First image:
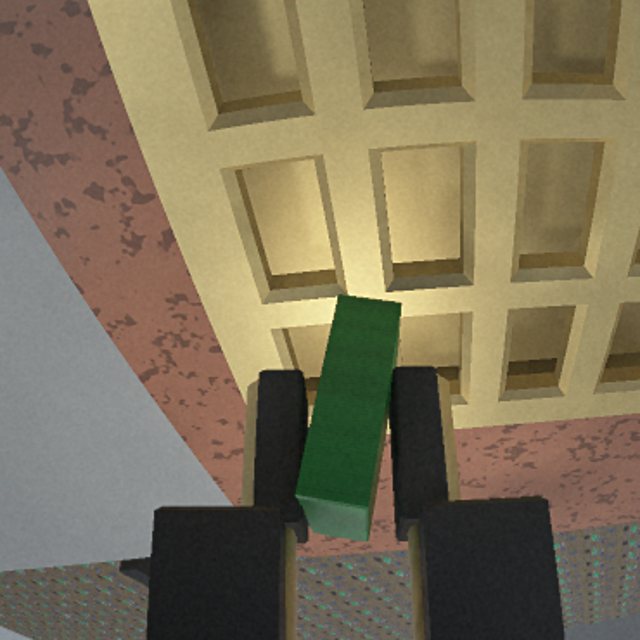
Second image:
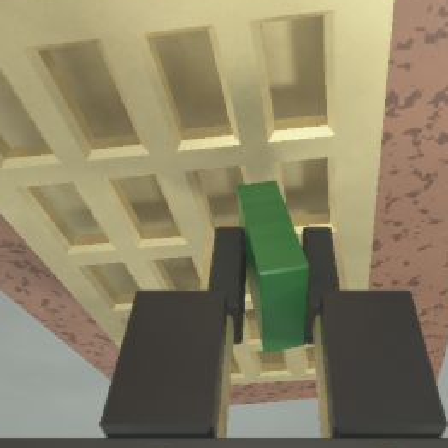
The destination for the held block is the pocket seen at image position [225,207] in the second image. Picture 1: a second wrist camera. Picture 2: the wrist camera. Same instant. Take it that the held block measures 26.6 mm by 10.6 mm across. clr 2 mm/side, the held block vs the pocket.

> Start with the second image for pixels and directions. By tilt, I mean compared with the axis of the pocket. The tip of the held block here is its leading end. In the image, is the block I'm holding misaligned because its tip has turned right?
No

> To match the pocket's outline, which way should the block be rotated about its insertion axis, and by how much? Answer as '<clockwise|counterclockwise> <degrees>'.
counterclockwise 7

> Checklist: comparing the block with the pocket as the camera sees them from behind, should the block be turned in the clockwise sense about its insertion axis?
No

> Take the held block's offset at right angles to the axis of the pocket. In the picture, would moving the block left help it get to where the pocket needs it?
Yes

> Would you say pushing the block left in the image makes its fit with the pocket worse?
No

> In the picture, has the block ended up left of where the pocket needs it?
No

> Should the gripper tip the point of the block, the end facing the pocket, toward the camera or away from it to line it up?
Toward the camera

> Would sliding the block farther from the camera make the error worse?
No

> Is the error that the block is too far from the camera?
No

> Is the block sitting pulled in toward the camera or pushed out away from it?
Pulled in toward the camera, 13.6 mm.
